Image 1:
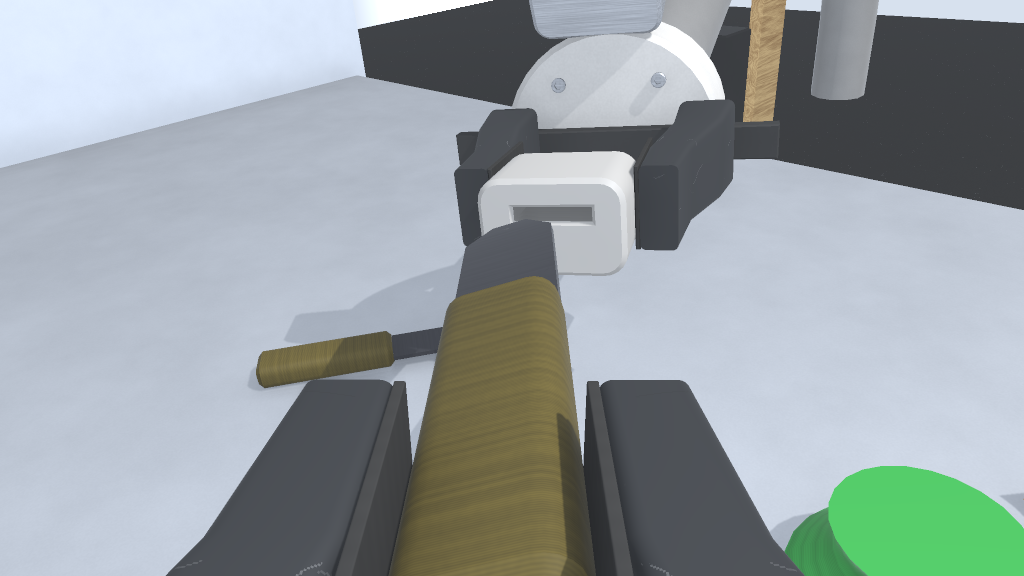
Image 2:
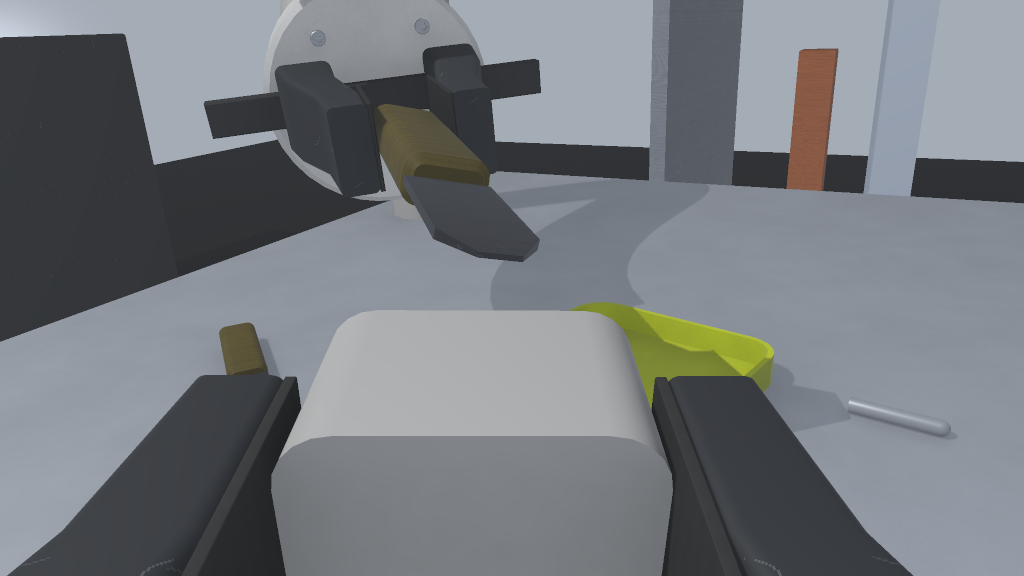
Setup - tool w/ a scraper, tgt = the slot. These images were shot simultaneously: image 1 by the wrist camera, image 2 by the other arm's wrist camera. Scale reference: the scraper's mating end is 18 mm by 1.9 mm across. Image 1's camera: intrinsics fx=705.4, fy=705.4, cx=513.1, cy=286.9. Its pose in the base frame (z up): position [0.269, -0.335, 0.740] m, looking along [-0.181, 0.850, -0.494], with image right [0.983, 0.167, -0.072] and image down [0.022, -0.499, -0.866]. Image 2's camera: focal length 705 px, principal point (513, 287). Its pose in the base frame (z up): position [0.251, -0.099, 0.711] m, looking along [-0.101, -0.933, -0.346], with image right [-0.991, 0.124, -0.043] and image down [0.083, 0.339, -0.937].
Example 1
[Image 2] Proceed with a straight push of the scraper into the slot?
Not yet. Swing the scraper's rear end 16° right, pivoting on its tip. Roll it 12° clockwise, as seen from its rear end. Shift the scraper 2.6 mm left and 5.8 mm farther from the camera. Then guide it straight in.

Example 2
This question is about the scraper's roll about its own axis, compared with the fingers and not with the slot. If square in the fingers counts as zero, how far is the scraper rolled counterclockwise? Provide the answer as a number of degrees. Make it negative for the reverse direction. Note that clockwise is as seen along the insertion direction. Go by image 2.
17
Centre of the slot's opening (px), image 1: (551, 215)
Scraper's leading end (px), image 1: (509, 225)
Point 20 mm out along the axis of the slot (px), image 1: (529, 245)
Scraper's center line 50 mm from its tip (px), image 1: (504, 342)
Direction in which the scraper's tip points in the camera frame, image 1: [0.01, -0.42, 0.91]
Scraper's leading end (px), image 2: (501, 257)
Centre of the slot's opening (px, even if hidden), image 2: (477, 368)
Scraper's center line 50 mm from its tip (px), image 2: (438, 172)
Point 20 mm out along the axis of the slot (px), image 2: (482, 299)
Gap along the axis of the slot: 23.2 mm
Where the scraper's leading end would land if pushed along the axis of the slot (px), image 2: (500, 329)
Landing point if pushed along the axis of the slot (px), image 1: (537, 192)
